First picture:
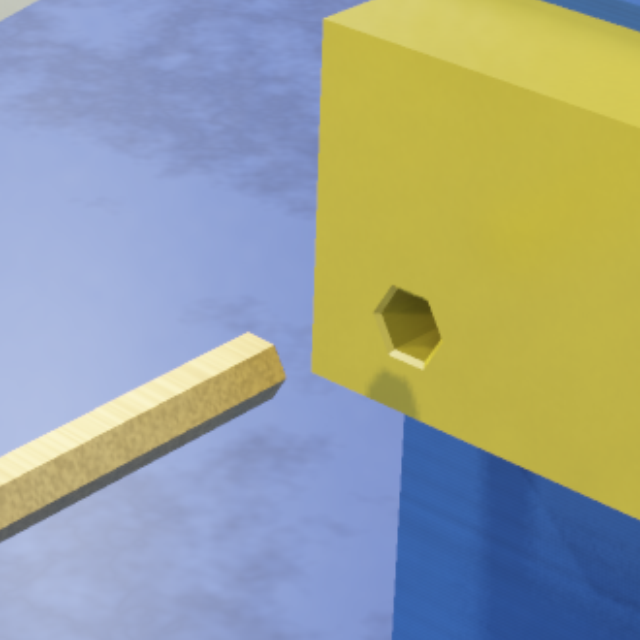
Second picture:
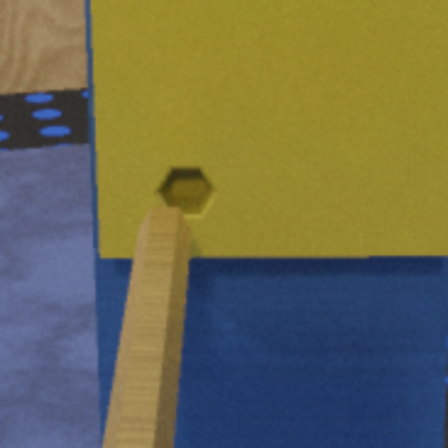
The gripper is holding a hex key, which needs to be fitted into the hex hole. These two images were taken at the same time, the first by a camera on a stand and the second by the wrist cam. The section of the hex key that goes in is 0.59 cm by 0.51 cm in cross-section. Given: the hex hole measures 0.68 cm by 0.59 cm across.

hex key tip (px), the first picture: (263, 363)
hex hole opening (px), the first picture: (407, 327)
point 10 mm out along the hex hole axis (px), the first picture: (331, 366)
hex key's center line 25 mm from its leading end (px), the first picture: (38, 480)
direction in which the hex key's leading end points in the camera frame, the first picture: [0.70, -0.39, 0.60]
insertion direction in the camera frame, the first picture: [0.69, -0.37, 0.63]
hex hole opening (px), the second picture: (186, 193)
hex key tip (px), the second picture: (165, 226)
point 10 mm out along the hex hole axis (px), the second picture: (184, 222)
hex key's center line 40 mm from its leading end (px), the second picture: (143, 404)
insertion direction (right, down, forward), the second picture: [0.02, -0.32, 0.95]
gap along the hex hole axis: 16.3 mm
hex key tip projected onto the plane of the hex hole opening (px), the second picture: (169, 179)
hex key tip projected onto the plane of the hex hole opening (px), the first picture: (390, 300)

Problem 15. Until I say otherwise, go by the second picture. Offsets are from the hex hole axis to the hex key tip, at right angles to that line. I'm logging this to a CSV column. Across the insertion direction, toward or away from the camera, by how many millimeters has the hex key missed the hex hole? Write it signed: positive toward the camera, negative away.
1.7

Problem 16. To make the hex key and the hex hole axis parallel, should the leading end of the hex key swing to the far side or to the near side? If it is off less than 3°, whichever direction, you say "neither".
neither

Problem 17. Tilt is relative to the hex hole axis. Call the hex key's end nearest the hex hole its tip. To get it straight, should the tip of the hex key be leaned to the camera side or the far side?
Lean it 2° to the far side.

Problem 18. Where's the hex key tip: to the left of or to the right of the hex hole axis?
left

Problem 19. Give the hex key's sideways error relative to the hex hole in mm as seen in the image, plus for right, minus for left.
-2.2 mm

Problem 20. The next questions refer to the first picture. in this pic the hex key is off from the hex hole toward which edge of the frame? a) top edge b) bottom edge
a

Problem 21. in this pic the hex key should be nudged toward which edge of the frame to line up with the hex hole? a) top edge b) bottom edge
b

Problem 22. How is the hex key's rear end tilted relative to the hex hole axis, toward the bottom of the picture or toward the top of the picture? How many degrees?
down, 1°

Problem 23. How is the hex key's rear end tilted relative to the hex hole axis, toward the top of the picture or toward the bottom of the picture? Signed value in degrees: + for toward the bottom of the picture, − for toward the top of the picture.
1
